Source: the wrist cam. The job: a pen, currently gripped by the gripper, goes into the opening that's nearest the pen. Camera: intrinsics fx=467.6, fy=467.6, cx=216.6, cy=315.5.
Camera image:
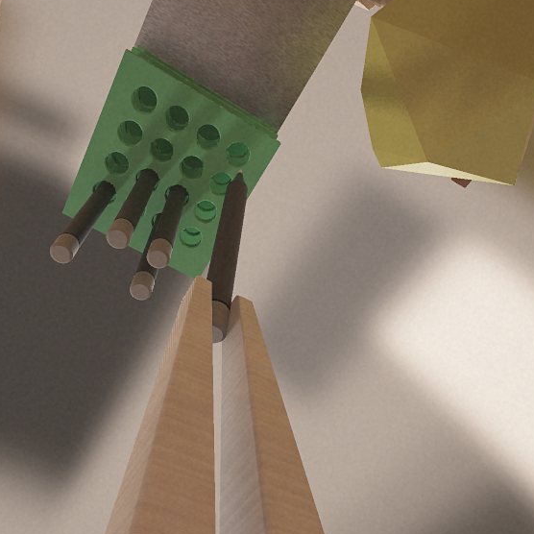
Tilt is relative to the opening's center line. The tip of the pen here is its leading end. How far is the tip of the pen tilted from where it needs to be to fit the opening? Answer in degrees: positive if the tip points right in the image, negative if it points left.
+5°
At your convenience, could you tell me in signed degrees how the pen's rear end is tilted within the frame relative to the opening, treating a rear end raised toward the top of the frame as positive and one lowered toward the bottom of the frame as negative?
-10°
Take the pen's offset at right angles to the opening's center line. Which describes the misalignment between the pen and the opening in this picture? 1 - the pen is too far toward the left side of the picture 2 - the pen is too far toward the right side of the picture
2
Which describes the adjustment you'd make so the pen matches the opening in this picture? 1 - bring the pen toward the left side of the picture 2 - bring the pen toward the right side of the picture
1
